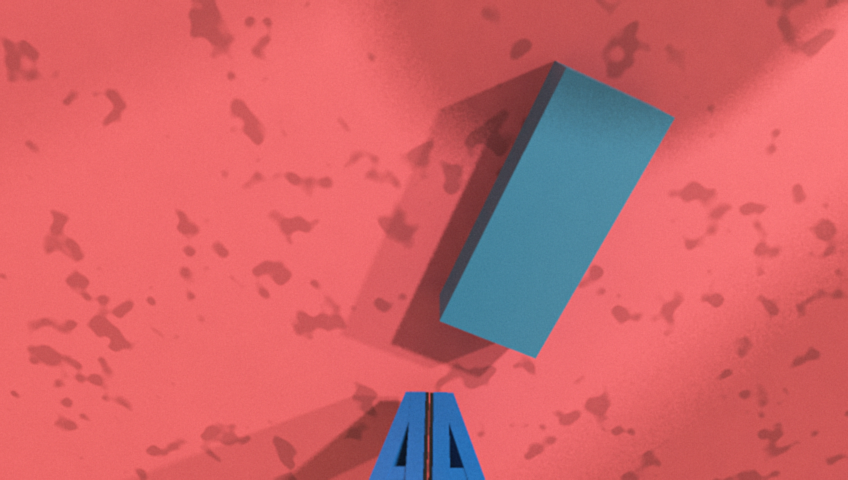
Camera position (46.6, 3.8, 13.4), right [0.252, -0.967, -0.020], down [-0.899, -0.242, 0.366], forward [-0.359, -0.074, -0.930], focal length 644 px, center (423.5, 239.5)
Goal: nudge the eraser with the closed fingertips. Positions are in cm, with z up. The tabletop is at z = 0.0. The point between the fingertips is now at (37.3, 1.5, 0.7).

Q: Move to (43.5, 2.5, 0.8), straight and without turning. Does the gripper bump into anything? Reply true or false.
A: true
